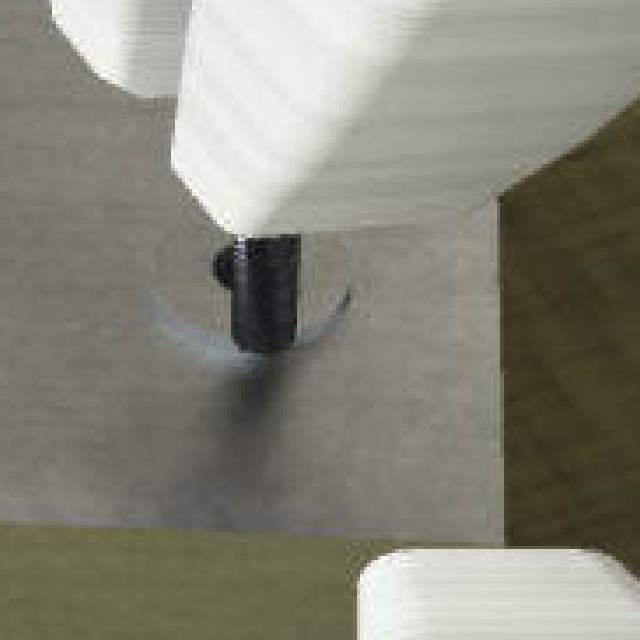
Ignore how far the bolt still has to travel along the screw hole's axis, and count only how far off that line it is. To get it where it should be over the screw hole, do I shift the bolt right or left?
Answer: left
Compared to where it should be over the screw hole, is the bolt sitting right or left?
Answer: right
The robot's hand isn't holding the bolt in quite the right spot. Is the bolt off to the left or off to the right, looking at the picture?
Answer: It's off to the right.
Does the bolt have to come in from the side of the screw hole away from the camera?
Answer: No
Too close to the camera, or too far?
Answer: Too close.
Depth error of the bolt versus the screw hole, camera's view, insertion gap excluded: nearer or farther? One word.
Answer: nearer
